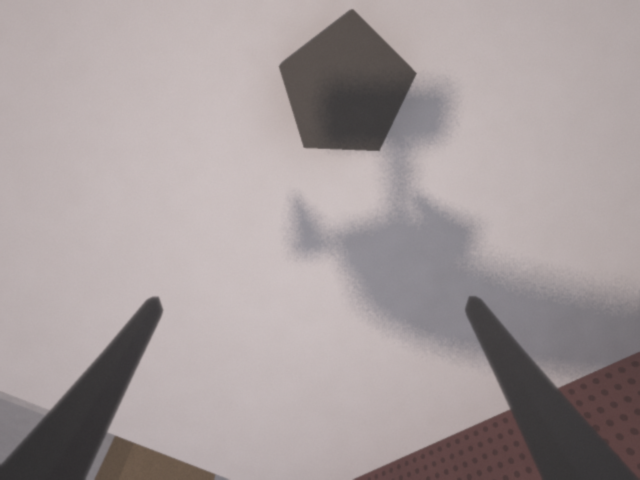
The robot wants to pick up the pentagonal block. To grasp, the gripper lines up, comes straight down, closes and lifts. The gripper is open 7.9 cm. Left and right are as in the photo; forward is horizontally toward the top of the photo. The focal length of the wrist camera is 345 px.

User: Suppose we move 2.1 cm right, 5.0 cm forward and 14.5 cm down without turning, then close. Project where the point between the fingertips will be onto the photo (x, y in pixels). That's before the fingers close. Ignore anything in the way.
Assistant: [354, 42]

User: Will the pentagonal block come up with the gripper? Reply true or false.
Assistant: false

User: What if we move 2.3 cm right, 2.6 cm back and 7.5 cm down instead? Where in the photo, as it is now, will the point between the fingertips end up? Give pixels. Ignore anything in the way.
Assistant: [363, 233]

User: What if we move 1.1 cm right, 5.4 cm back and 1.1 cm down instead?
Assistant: [346, 389]
